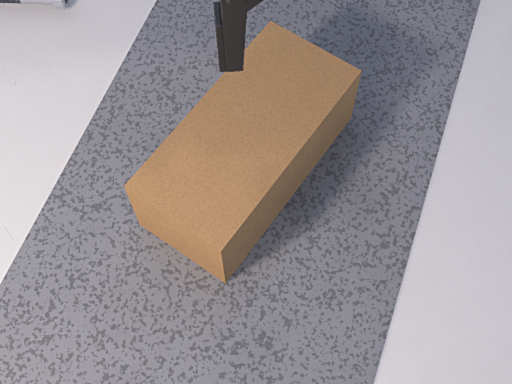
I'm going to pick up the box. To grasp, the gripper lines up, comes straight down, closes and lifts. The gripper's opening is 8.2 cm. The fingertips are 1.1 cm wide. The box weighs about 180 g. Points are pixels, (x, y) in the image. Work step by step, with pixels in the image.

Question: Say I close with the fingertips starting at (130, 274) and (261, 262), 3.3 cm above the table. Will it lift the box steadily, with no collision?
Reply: Way in: clear.
The fingers overlap it by 2.7 cm from their tips.
They only catch its edge, so the first finger pushes it aside.
Answer: No
